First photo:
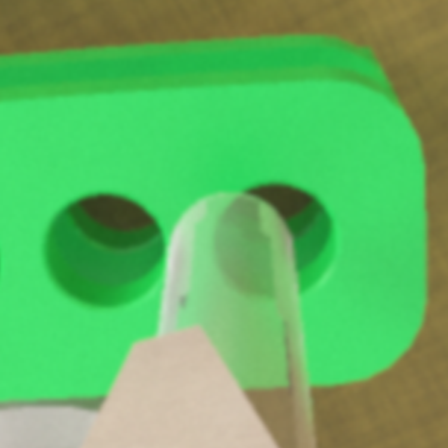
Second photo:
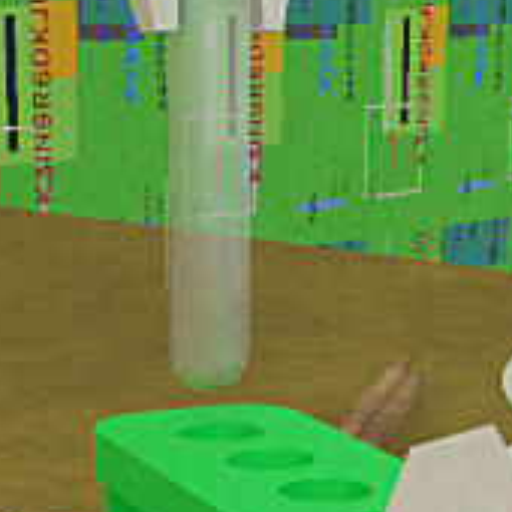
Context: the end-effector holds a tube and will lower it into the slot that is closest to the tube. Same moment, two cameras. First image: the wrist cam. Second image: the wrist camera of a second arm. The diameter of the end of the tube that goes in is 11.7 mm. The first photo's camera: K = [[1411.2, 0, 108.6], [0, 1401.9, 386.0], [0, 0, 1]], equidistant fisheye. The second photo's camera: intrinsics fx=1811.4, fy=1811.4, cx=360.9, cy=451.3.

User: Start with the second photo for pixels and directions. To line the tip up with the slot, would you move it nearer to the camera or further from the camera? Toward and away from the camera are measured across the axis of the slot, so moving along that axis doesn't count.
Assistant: Further
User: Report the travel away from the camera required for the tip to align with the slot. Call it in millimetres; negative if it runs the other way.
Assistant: 5
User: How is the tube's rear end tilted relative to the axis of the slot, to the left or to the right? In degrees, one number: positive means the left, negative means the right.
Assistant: 0
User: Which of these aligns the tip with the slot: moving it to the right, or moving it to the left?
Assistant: Right
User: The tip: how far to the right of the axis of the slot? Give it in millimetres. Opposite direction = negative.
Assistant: -2
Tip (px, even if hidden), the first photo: (231, 235)
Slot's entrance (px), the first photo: (275, 242)
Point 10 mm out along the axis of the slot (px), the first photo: (278, 274)
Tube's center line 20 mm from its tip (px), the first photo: (230, 306)
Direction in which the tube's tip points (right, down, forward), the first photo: [0.08, -0.41, 0.91]
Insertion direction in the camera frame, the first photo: [0.08, -0.41, 0.91]
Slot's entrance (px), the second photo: (219, 430)
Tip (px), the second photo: (208, 388)
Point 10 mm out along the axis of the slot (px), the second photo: (219, 365)
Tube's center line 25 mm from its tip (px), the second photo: (208, 218)
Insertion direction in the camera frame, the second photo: [-0.02, 0.97, 0.25]
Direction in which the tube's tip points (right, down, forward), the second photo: [-0.02, 0.97, 0.25]
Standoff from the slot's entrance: 8 mm
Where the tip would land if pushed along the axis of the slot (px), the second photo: (208, 439)
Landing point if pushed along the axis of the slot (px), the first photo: (231, 212)
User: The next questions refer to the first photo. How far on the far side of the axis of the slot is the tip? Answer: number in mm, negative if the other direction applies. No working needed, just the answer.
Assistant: -4
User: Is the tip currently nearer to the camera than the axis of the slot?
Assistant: Yes
